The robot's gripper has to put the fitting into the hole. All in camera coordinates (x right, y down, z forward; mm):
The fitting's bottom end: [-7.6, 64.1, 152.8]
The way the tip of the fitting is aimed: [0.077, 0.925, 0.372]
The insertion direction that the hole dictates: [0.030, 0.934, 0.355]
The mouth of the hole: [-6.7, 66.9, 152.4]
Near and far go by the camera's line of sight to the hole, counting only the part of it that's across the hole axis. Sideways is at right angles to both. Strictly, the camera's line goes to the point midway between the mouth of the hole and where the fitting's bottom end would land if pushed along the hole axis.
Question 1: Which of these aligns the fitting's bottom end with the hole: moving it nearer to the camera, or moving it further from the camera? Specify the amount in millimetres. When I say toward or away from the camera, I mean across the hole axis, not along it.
nearer, 1.4 mm
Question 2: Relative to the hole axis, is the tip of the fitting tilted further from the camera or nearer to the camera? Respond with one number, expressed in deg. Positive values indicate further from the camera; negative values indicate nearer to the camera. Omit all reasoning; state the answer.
+1
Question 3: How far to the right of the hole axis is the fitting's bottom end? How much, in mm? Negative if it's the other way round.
-0.7
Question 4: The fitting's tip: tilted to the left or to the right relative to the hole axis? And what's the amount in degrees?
right, 3°
